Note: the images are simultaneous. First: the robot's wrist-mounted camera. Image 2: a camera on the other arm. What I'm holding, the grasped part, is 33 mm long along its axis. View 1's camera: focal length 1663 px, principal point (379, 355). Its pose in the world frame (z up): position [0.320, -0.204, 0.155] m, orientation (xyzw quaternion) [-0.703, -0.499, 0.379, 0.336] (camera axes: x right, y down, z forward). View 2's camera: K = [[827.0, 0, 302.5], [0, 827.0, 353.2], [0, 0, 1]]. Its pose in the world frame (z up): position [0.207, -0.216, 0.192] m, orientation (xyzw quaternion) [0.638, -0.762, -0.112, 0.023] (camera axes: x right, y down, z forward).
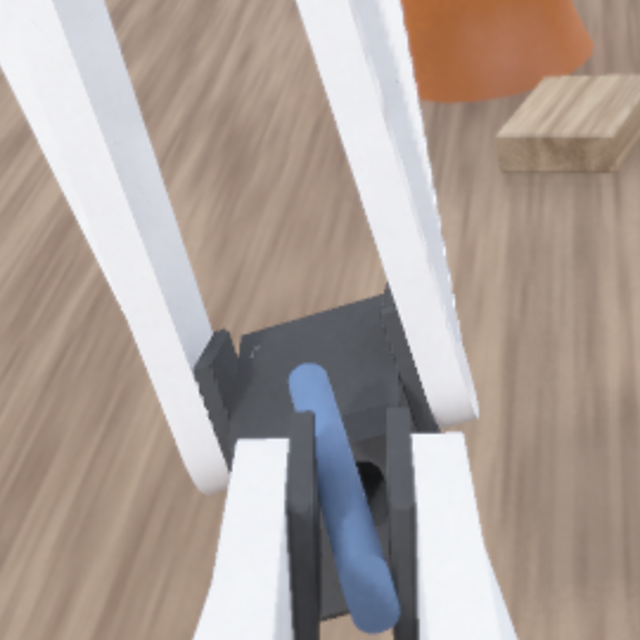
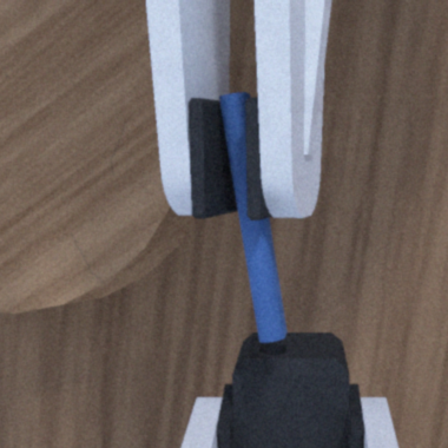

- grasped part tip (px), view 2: (273, 336)
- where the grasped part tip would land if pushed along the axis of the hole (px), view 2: (273, 372)
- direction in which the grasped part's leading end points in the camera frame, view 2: [0.15, 0.96, 0.23]
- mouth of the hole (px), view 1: (367, 494)
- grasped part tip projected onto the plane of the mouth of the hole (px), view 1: (314, 370)
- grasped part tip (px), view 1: (313, 397)

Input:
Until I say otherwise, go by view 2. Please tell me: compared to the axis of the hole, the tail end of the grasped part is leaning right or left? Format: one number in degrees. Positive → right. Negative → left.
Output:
-8

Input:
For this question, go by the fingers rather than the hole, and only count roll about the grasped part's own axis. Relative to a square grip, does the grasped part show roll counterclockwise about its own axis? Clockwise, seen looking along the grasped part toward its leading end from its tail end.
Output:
yes
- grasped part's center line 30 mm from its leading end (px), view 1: (364, 575)

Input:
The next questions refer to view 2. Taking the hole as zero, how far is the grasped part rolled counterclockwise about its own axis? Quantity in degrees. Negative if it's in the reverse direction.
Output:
-4

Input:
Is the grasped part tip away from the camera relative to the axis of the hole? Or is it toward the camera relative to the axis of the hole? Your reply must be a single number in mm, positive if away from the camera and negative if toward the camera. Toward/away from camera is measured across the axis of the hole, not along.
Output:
-14.5

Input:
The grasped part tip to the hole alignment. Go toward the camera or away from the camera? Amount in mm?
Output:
away, 14.5 mm
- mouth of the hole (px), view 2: (272, 349)
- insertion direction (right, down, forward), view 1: [-0.02, -0.46, 0.89]
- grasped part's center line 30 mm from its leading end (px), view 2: (238, 115)
